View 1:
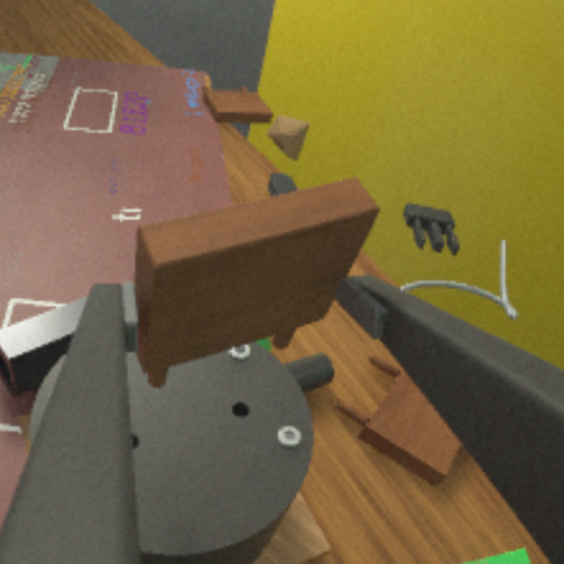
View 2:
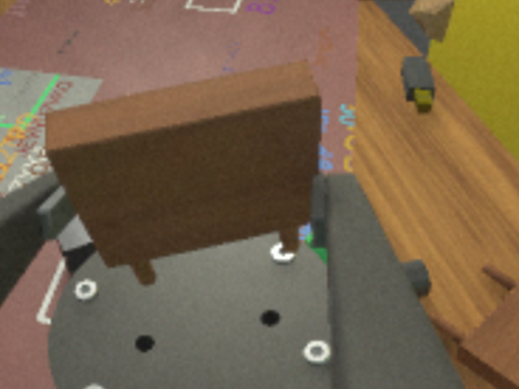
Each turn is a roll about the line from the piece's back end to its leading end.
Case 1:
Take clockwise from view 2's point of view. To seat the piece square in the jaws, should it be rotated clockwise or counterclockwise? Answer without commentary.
clockwise

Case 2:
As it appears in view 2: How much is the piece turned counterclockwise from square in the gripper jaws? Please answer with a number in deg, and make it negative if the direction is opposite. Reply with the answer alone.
16

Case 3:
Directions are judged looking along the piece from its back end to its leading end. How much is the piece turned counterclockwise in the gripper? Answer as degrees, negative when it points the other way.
16

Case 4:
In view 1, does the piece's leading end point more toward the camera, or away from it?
away
